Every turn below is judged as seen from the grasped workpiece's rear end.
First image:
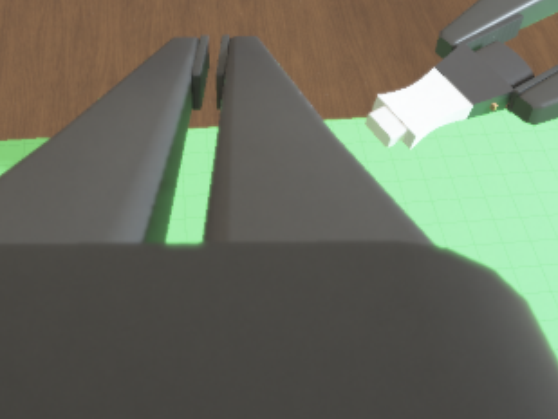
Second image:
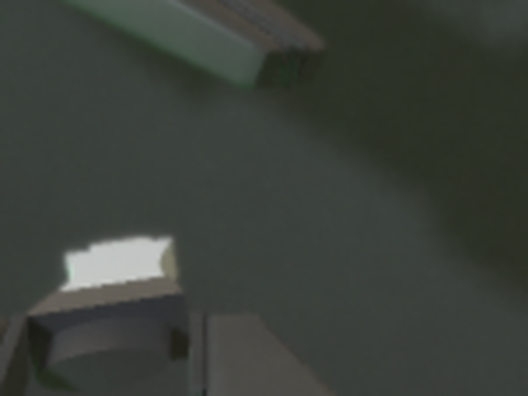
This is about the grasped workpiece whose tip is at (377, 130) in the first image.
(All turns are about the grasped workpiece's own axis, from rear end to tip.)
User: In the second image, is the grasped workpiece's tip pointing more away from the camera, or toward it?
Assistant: Away
